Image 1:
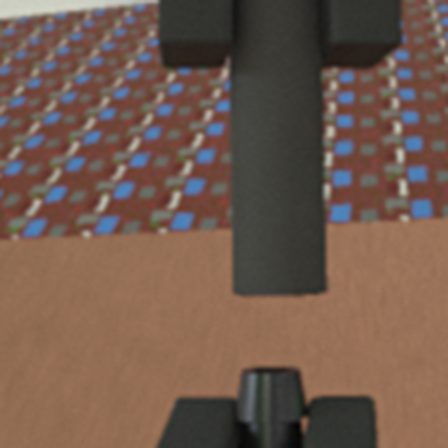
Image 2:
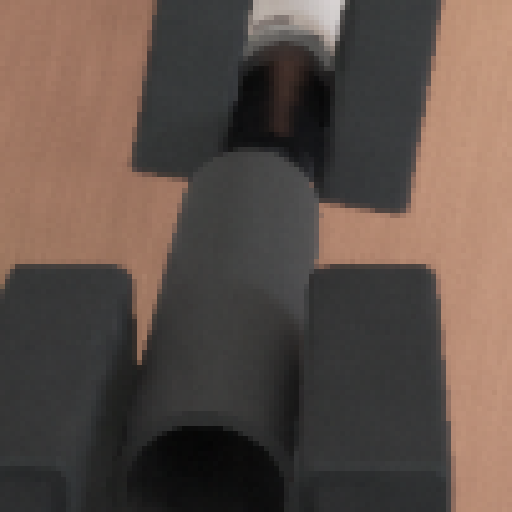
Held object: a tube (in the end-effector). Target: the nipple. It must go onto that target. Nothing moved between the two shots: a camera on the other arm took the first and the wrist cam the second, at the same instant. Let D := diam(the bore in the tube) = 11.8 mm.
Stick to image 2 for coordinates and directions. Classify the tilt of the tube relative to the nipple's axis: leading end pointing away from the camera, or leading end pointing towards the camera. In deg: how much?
0 degrees
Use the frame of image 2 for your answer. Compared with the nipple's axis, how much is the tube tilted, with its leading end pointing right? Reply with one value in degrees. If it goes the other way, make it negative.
0
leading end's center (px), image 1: [280, 293]
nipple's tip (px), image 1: [270, 370]
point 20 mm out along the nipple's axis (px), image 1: [268, 236]
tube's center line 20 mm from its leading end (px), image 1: [277, 159]
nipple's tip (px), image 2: [272, 171]
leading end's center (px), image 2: [250, 214]
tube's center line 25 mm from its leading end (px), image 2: [233, 322]
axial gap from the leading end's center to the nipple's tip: 11.5 mm
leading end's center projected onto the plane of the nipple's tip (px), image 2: [257, 172]
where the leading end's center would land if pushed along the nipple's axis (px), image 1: [281, 369]
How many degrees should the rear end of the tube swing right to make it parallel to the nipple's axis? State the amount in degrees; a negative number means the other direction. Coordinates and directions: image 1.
0
